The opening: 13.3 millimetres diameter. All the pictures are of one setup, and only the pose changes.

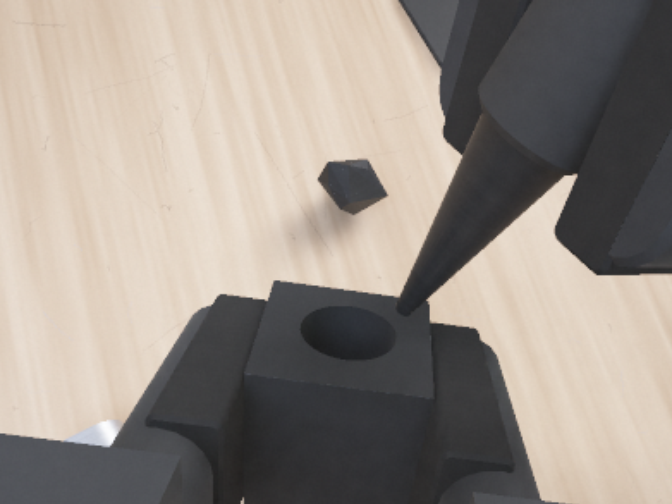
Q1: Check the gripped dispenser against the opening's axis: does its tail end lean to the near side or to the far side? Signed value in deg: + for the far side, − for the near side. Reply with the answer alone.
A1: -7
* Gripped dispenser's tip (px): (402, 310)

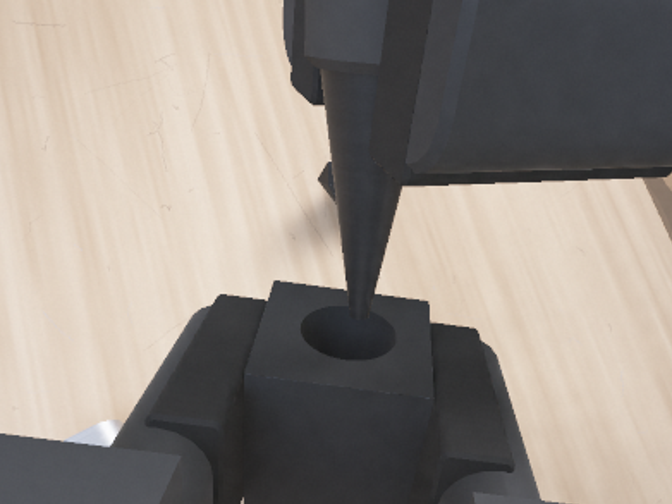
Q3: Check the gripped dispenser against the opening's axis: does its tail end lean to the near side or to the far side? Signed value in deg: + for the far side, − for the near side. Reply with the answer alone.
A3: +8
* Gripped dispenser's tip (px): (359, 316)

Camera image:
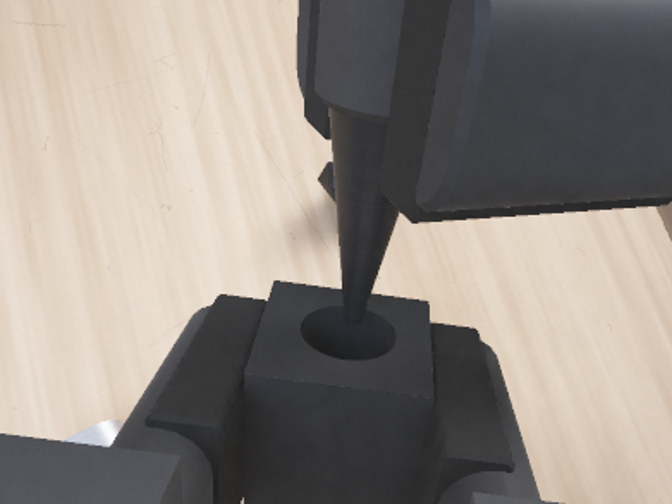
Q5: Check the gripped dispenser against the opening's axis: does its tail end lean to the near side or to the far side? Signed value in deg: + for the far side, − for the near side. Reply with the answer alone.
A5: 0
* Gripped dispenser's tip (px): (352, 320)

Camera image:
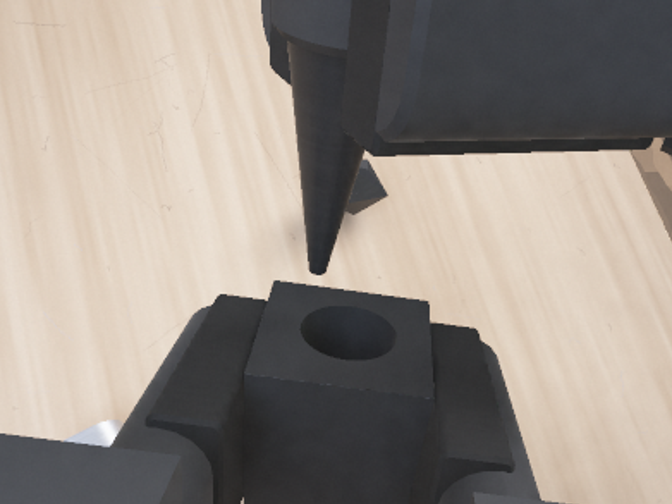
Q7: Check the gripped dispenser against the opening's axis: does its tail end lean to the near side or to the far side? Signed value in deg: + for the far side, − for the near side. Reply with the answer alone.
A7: -3
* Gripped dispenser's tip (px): (317, 270)

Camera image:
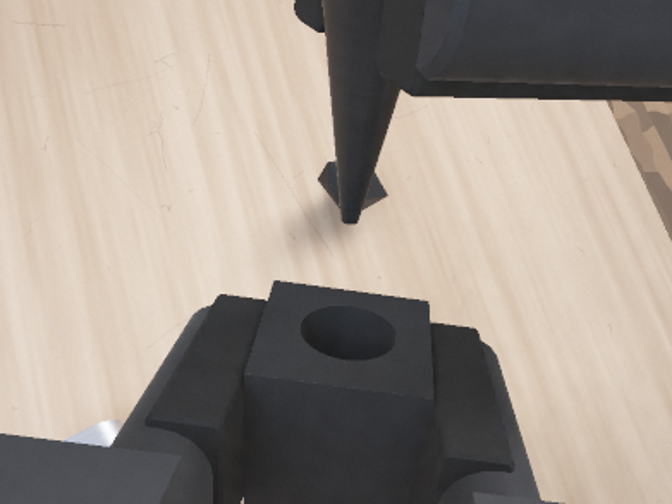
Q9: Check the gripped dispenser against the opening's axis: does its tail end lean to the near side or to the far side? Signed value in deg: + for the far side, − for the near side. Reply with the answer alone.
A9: -7
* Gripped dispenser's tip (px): (349, 220)

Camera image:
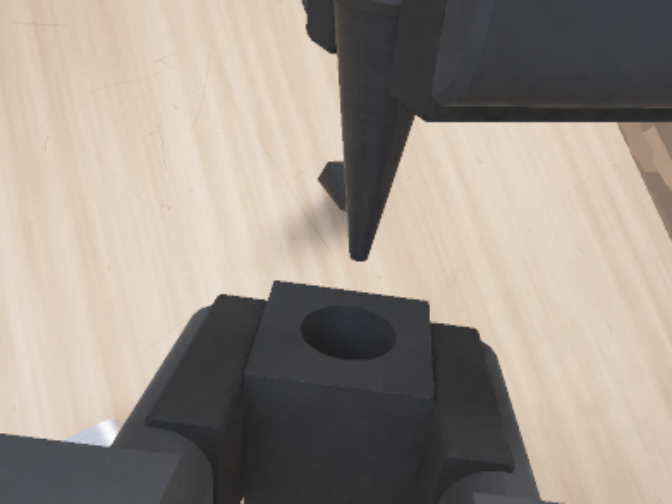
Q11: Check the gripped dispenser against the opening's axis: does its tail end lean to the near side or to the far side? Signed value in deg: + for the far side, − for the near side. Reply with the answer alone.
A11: 0
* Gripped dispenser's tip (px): (358, 257)

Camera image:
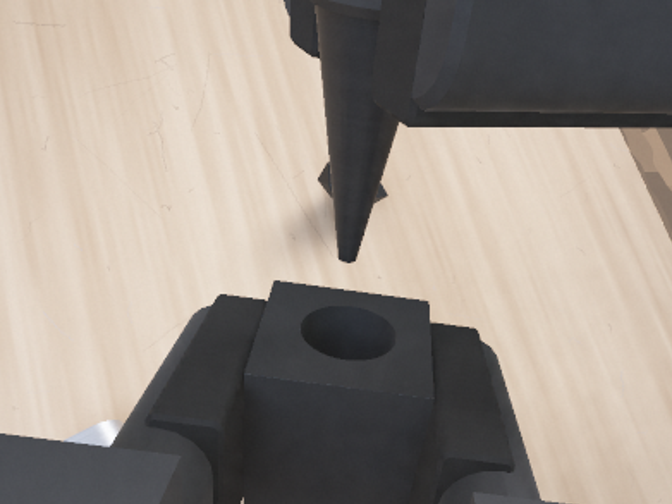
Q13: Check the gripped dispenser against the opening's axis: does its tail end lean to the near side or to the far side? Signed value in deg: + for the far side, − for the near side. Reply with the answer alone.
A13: -2
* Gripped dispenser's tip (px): (347, 258)
